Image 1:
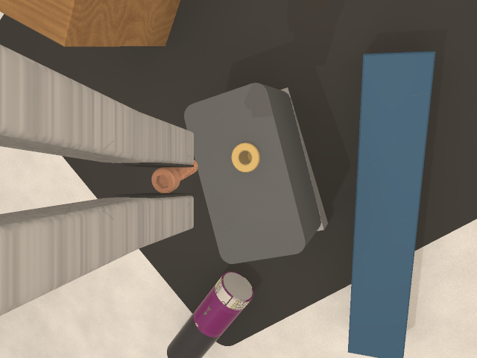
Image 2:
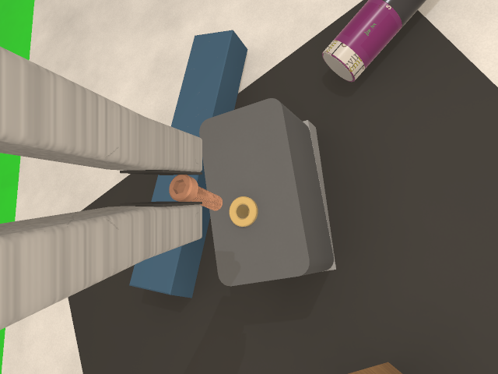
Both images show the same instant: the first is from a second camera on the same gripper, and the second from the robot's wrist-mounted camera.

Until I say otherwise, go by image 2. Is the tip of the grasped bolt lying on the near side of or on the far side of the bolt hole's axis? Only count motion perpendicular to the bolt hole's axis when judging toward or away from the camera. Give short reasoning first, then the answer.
Image 2: tip at (216, 203), bolt hole at (242, 211)
Image 1: tip at (191, 165), bolt hole at (244, 157)
Let g be the gap along the axis, d the offset away from image 2's camera, and s the offset downward in image 2
s ≈ -1.1 mm
In image 2 it looks 8.5 mm out along the axis: 0.44 g + 0.9 d + 0.01 s = 8.5
In image 1 it looks 18.1 mm out along the axis: 0.35 g - 0.89 d - 0.28 s = 18.1
Solving: g = 33.4 mm, d = -6.9 mm
Final answer: near side
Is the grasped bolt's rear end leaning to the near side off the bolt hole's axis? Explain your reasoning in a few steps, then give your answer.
Tip at (216, 203)
10 mm back along its center line: (199, 195)
If it were straight, that would be at (199, 200)
The difference has a component of 1.6 px to the far side
At about 2.87 px/mm, that's 1.6 / 2.87 = 0.6 mm
Its rear end leans asin(0.6 / 10) = 3° that way, so its tip points to the near side
Final answer: no
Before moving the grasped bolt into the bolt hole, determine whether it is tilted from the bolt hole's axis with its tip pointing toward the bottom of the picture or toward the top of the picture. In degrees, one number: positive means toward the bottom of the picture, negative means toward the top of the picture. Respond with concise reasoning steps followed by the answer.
Tip at (216, 203)
10 mm back along its center line: (199, 195)
If it were straight, that would be at (199, 200)
The difference has a component of 4.5 px toward the top of the picture
At about 3.38 px/mm, that's 4.5 / 3.38 = 1.3 mm
Its rear end leans asin(1.3 / 10) = 7° that way, so its tip points toward the bottom of the picture
Final answer: 7
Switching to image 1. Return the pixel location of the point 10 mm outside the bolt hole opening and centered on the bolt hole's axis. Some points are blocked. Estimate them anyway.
(235, 159)
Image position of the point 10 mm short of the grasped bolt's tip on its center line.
(178, 173)
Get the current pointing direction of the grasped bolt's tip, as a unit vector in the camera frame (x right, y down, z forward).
[0.32, -0.26, 0.91]
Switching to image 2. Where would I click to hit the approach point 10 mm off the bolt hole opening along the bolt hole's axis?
(230, 209)
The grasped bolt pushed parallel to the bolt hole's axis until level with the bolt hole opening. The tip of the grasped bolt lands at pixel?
(258, 211)
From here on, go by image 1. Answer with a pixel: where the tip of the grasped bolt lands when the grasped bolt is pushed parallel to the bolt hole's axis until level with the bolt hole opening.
(229, 158)
